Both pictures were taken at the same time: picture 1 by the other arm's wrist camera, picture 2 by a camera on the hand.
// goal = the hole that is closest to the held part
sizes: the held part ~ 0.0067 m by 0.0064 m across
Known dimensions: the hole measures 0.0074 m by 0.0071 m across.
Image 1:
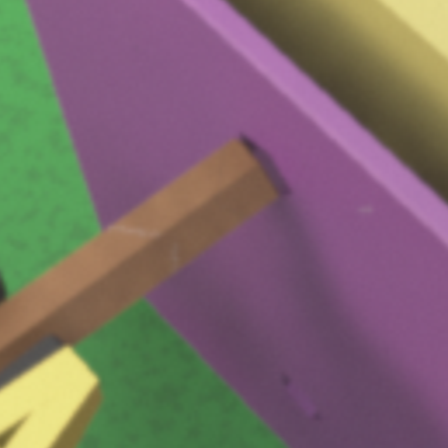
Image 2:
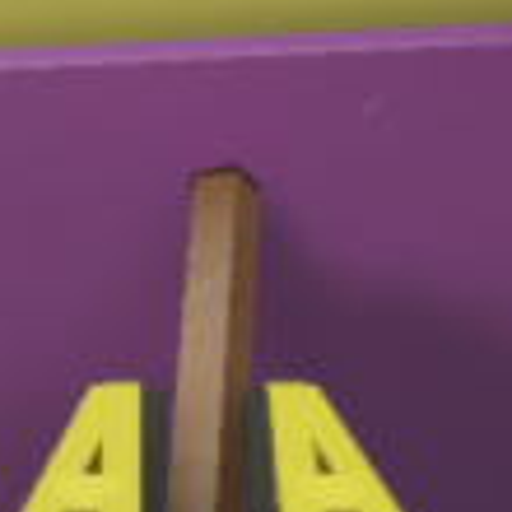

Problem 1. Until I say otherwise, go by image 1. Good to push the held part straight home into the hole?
No. Swing the held part's back end 2 deg toward the bottom of the picture and 9 deg to the near side, pivoting on its tip. Twist it 4 deg counterclockwise, as seen from its back end. Shift the held part 0.6 mm to the far side. Then slide it straight in.

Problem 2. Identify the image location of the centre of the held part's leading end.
(258, 167)

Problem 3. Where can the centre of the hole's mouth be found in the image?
(264, 166)

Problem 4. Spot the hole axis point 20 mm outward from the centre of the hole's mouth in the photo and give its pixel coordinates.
(91, 303)

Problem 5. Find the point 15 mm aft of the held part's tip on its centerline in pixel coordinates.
(122, 265)

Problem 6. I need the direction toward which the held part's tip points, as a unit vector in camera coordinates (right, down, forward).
[0.79, -0.58, 0.20]

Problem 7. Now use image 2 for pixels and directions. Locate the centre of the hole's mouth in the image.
(224, 188)

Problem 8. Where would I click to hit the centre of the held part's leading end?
(224, 189)

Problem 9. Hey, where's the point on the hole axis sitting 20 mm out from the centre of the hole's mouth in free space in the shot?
(234, 355)

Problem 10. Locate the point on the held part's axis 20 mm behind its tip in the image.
(210, 372)

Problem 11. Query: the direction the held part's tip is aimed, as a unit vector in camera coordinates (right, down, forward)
[0.10, -0.78, 0.62]

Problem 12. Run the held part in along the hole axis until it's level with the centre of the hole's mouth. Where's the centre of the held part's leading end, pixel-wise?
(223, 184)

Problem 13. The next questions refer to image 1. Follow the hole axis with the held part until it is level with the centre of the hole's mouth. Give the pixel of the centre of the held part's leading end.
(263, 162)

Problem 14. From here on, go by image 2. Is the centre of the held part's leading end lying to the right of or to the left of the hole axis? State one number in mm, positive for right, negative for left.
0.0
